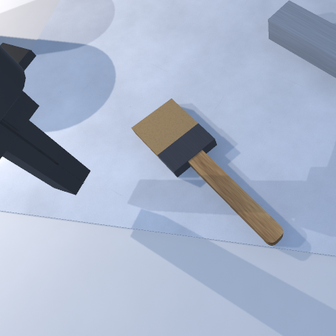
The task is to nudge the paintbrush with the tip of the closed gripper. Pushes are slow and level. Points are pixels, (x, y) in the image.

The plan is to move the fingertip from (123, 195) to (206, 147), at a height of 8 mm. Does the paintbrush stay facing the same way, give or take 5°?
No.
